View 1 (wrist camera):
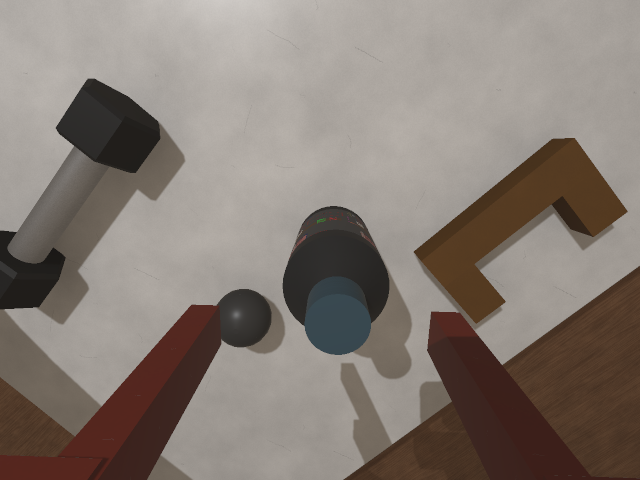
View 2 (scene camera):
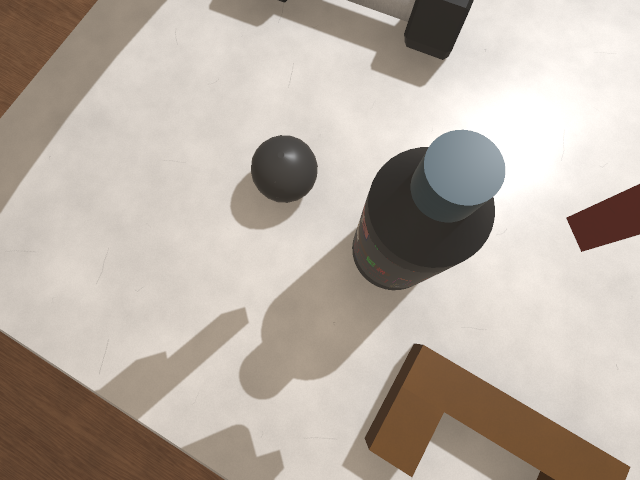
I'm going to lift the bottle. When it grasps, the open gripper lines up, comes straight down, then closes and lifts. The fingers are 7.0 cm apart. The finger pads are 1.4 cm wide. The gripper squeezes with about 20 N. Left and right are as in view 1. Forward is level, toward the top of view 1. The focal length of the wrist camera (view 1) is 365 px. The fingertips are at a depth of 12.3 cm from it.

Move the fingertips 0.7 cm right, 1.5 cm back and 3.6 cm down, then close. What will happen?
It's held firmly, and lifts cleanly.
